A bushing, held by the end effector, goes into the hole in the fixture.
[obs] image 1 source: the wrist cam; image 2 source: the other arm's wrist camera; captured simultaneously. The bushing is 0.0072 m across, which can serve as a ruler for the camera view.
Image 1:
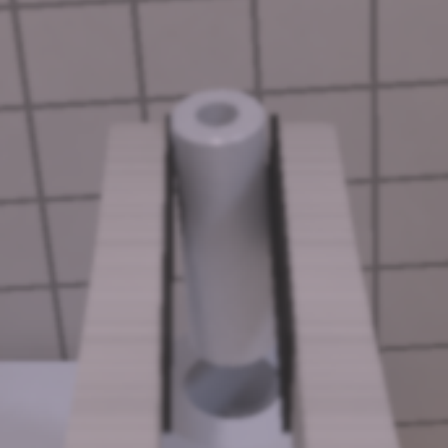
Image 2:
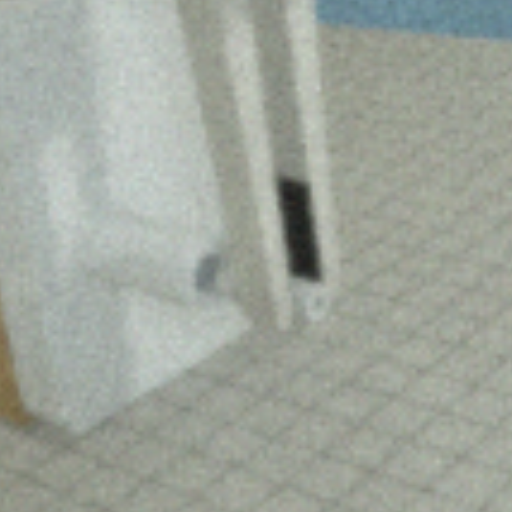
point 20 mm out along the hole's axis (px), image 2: (284, 296)
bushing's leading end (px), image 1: (232, 335)
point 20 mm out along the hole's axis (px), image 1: (233, 192)
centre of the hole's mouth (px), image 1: (232, 383)
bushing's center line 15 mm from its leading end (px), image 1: (222, 189)
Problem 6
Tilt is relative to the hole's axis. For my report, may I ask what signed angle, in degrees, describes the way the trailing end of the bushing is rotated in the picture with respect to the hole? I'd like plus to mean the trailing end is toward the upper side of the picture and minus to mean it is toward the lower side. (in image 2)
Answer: +2°
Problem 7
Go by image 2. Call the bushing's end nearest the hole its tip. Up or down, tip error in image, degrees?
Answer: Down 2°
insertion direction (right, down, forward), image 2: [-0.67, -0.10, 0.74]
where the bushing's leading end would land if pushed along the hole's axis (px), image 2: (208, 275)
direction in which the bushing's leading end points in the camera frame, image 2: [-0.71, -0.09, 0.70]
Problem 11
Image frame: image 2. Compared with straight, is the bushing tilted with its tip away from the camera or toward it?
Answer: It's tilted with its tip toward the camera.
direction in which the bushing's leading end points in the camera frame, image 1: [0.07, 0.85, 0.52]
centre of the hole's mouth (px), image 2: (208, 274)
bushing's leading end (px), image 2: (227, 280)
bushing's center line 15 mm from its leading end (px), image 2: (288, 296)
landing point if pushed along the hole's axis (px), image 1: (232, 382)
